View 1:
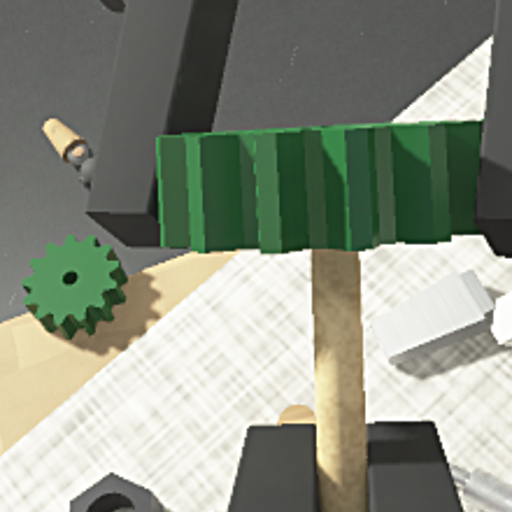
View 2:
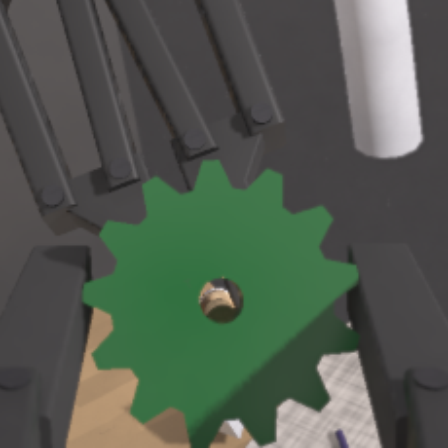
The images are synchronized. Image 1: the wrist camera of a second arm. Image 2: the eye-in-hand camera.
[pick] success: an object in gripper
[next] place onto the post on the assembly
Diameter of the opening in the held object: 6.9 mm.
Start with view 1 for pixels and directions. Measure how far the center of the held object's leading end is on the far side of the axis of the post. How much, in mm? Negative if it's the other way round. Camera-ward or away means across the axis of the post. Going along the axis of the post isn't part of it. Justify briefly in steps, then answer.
Leading end at [327, 234], post at [334, 241]
Gap along the axis ≈ 1.5 mm
Pushed straight on, it lands at [328, 245]
Its miss has a component of 3.5 px nearer to the camera
Scale that way ≈ 0.83 px/mm
Offset = 3.5 / 0.83 = 4.2 mm
Answer: -4.2
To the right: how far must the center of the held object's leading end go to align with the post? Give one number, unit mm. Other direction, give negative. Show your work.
Leading end at [327, 234], post at [334, 241]
Gap along the axis ≈ 1.5 mm
Pushed straight on, it lands at [328, 245]
Its miss has a component of 6.4 px to the left
Scale that way ≈ 7.56 px/mm
Offset = 6.4 / 7.56 = 0.8 mm
Answer: 0.8
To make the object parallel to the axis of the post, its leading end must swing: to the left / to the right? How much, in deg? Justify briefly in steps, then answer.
Leading end at [327, 234]
10 mm back along its center line: [323, 157]
If it were straight, that would be at [325, 157]
The difference has a component of 1.3 px to the left
At about 7.65 px/mm, that's 1.3 / 7.65 = 0.2 mm
Its tail end leans asin(0.2 / 10) = 1° that way, so its leading end points to the right
Answer: left, 1 degree
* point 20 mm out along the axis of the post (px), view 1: [329, 92]
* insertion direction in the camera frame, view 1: [0.03, 1.00, -0.01]
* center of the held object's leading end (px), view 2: [219, 299]
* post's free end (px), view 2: [223, 325]
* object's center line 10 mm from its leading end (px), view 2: [220, 300]
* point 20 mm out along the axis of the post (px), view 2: [225, 331]
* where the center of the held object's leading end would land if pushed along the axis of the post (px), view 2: [218, 298]
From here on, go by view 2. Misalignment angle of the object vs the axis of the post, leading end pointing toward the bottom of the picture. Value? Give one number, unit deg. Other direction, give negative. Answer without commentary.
0
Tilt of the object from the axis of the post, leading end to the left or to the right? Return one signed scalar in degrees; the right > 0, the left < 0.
-1
